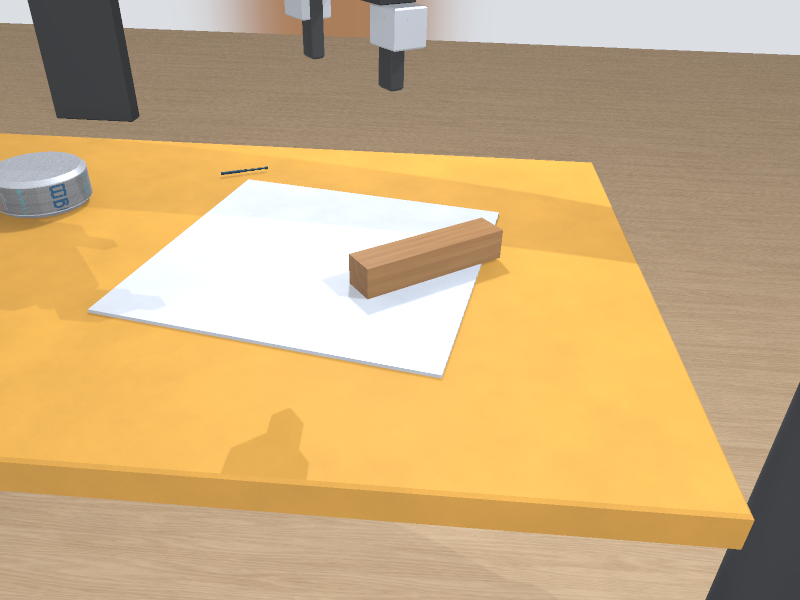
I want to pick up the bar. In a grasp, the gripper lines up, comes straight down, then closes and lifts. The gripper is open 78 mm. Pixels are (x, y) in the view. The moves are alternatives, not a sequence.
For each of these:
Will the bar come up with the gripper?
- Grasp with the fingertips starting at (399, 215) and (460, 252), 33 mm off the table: No
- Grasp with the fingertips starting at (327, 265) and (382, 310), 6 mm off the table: Yes
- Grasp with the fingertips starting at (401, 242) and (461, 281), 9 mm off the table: Yes
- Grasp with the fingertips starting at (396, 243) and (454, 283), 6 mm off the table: Yes
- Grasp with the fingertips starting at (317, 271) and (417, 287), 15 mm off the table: No
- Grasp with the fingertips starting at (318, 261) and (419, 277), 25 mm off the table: No
